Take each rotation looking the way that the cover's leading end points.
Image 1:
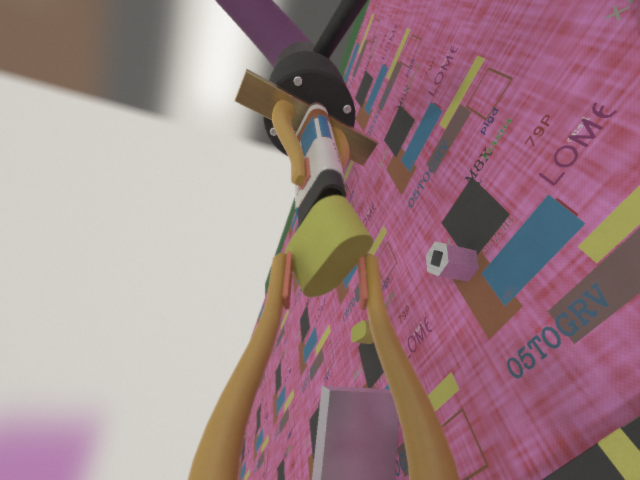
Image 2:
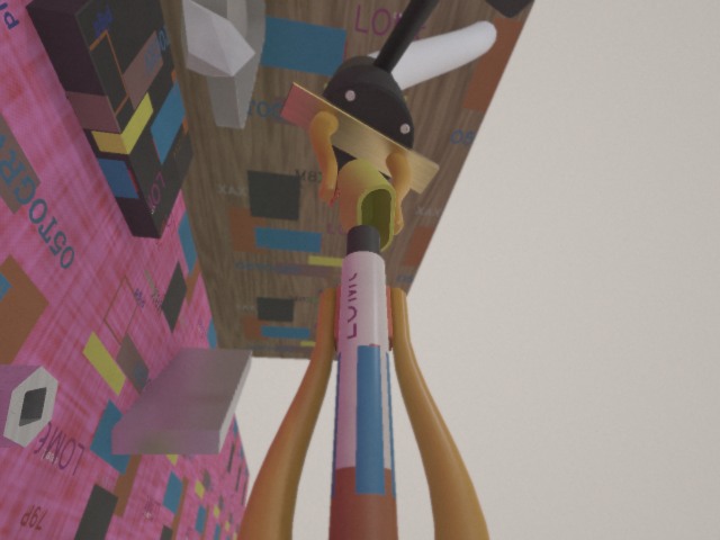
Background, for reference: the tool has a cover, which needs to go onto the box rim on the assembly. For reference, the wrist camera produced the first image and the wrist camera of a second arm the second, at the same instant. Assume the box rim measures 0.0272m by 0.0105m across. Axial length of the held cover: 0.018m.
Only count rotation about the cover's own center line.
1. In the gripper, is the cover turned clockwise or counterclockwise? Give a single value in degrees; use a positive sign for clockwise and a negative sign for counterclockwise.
33
